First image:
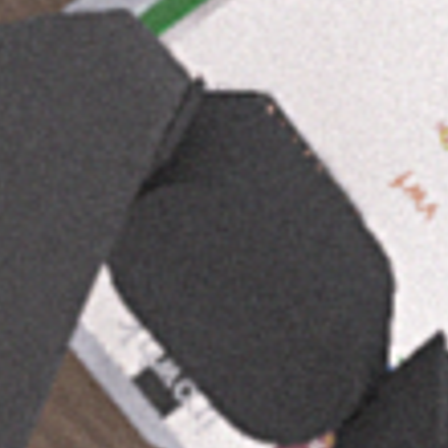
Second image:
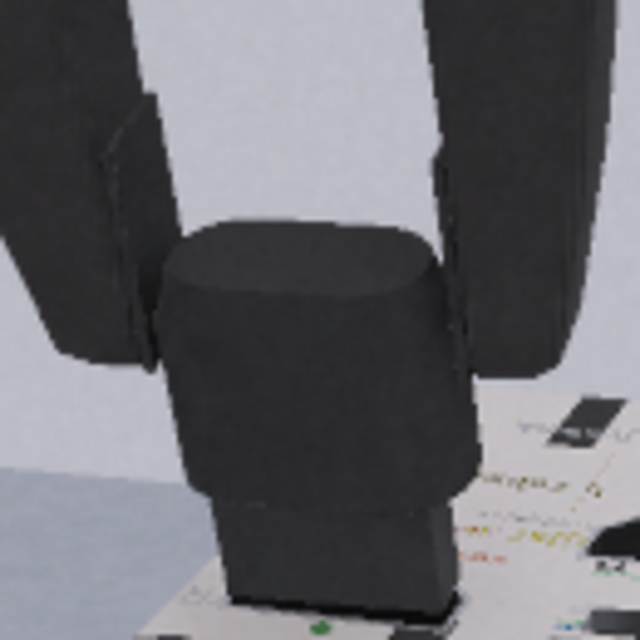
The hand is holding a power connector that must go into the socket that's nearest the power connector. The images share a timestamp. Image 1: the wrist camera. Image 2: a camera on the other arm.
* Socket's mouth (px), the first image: (275, 184)
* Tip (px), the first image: (276, 187)
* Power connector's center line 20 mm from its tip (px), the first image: (256, 255)
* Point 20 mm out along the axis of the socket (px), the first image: (290, 225)
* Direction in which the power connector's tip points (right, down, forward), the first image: [0.00, -0.25, 0.97]
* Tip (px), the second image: (351, 576)
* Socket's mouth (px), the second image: (352, 593)
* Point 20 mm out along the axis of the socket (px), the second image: (340, 399)
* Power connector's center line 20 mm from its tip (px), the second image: (323, 399)
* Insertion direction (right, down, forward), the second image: [-0.02, 0.93, 0.37]
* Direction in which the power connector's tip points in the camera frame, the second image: [0.01, 0.85, 0.53]
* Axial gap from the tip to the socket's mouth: 1.8 mm
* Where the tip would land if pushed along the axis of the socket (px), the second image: (352, 593)
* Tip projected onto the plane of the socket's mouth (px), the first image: (275, 183)

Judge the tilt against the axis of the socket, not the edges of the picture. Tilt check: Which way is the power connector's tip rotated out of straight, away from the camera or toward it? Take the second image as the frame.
The tip is rotated 10° away from the camera.

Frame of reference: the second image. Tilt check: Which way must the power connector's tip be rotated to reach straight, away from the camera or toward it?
The tip must be rotated 10° toward the camera.

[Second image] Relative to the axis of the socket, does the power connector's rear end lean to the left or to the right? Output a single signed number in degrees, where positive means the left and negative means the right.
4

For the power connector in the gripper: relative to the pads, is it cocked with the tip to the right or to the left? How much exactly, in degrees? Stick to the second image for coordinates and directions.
0°
